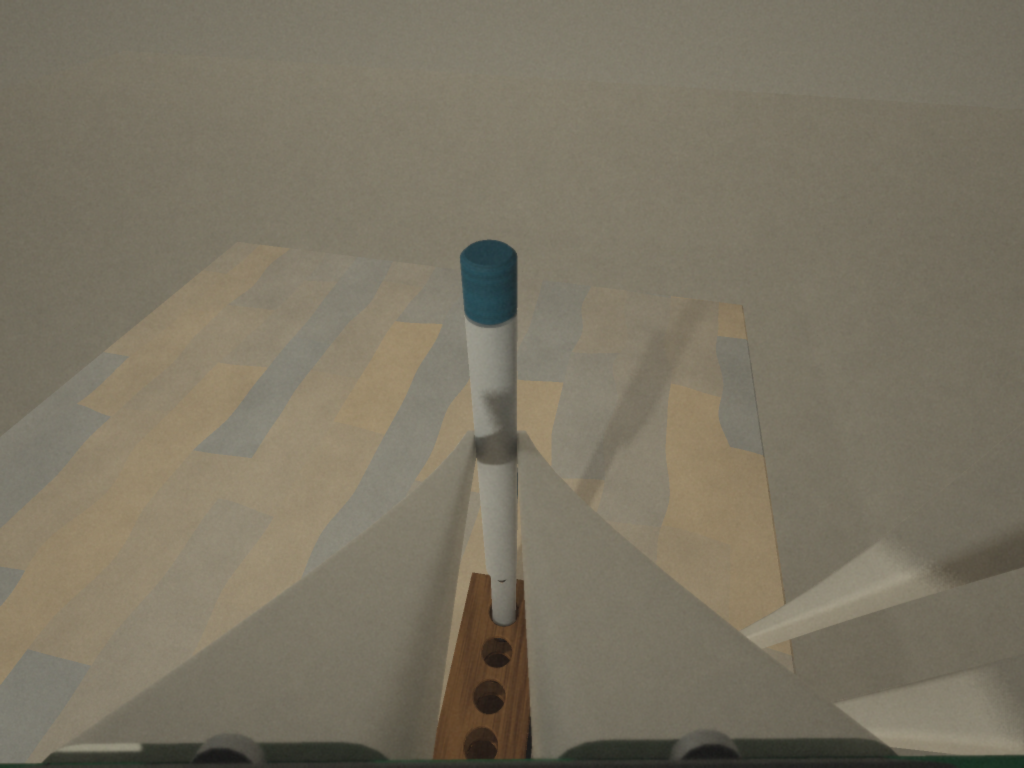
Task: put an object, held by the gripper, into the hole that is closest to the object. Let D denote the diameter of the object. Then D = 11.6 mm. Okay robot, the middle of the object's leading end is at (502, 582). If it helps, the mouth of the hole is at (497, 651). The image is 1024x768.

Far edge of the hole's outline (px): (496, 635)
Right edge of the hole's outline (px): (512, 650)
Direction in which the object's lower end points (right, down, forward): [0.01, 0.70, 0.71]
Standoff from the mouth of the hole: 63.5 mm
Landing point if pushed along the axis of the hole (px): (503, 647)
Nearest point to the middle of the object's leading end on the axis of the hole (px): (494, 586)
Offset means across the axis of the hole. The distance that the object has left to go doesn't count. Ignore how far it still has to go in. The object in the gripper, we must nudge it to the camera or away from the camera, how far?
To the camera, 1.6 mm.
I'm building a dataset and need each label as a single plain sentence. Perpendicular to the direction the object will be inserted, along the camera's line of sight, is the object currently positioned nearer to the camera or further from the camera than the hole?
It is positioned further from the camera.
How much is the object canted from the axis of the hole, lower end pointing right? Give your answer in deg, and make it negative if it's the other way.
+1
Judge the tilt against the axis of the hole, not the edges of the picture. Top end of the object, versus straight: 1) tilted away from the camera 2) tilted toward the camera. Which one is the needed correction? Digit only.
1
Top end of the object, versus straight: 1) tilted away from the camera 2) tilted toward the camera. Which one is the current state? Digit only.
2
